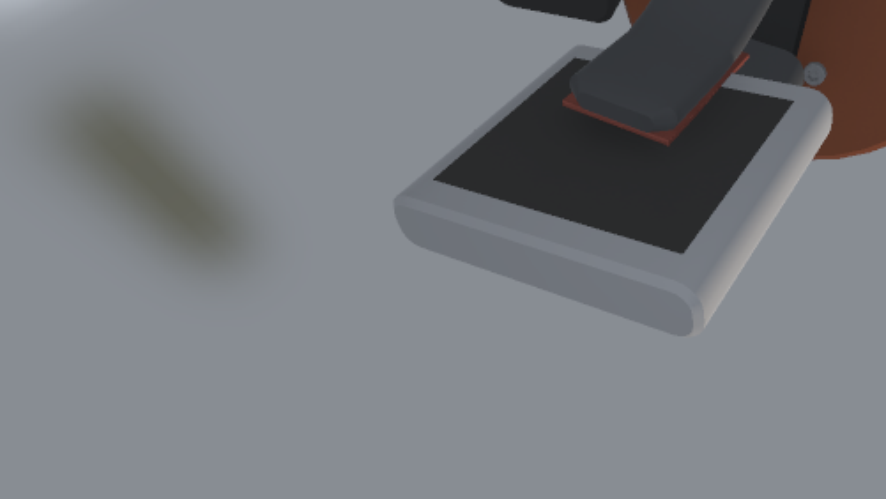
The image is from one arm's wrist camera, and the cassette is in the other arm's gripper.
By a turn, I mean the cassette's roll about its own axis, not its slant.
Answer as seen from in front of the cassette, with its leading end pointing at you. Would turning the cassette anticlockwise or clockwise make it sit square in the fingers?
Clockwise

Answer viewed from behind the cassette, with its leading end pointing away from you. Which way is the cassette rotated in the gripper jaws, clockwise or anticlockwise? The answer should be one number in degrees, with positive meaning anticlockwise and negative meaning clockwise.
-9

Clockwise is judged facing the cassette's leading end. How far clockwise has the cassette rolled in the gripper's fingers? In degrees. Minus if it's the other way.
-9

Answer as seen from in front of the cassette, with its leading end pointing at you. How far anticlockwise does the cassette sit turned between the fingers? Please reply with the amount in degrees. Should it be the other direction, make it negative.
9
